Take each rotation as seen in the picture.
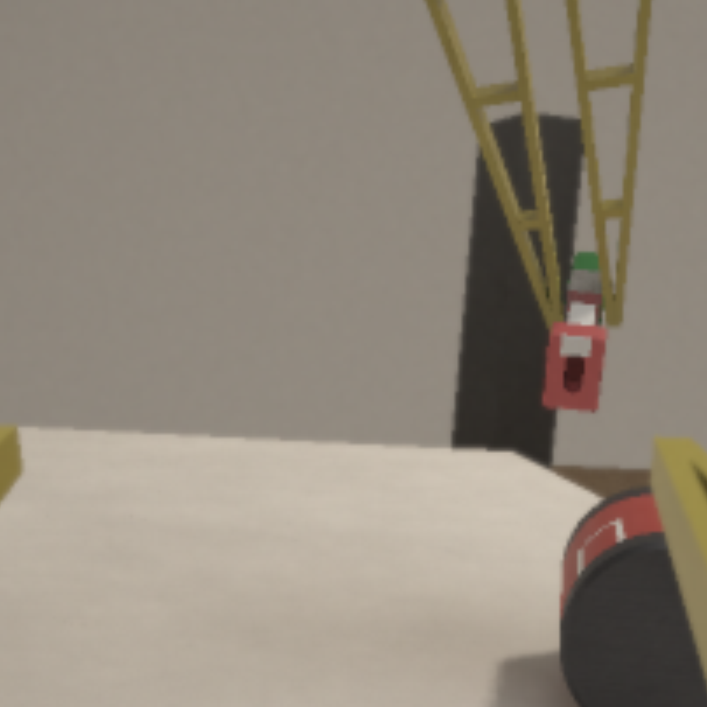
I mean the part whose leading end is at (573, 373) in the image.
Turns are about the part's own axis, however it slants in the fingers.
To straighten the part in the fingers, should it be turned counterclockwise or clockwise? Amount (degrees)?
Counterclockwise, 13°

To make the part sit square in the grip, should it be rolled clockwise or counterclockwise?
Counterclockwise
